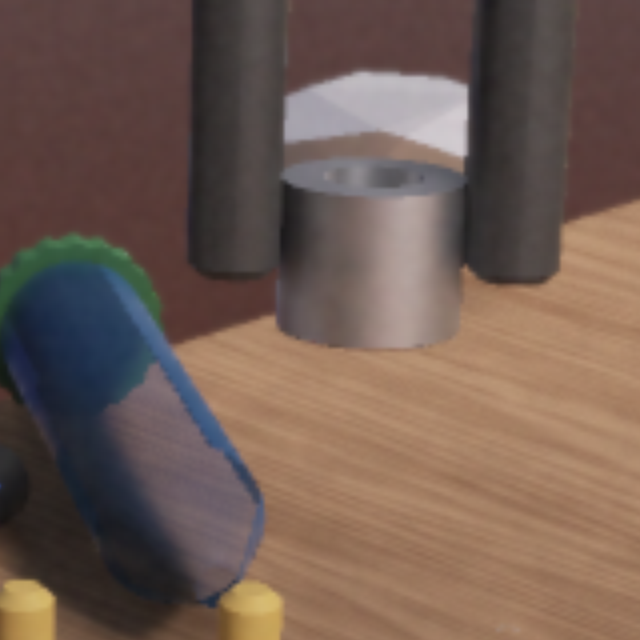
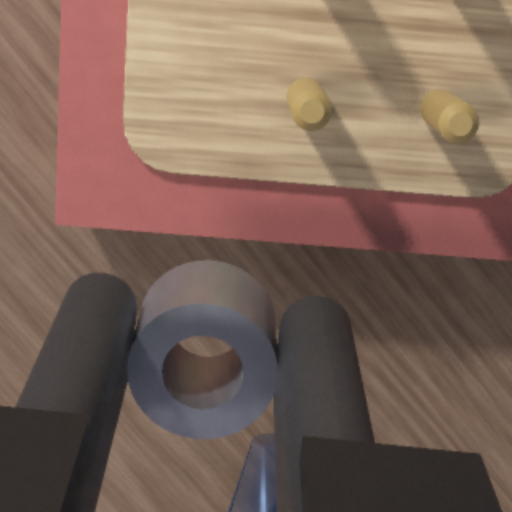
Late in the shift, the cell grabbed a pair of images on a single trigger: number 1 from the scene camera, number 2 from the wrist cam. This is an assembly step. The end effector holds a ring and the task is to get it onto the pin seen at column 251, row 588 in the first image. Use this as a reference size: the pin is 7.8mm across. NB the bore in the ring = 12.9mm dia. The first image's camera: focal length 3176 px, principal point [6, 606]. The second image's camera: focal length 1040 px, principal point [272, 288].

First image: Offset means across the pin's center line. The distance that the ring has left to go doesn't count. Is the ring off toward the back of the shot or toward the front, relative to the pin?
Toward the back
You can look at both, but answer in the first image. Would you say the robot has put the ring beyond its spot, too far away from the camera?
Yes
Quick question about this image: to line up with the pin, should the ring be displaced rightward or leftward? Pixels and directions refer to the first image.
It should be displaced leftward.
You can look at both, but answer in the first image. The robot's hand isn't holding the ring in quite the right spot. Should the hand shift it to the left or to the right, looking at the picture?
It should shift it to the left.
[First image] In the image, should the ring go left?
Yes
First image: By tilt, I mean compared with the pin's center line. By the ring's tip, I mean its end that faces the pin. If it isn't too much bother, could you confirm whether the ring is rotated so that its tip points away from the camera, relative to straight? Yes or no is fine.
No
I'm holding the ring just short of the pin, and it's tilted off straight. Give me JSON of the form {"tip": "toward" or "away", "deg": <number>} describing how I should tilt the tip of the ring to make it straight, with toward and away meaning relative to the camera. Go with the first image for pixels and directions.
{"tip": "away", "deg": 4}
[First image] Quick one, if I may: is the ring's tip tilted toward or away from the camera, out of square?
Toward
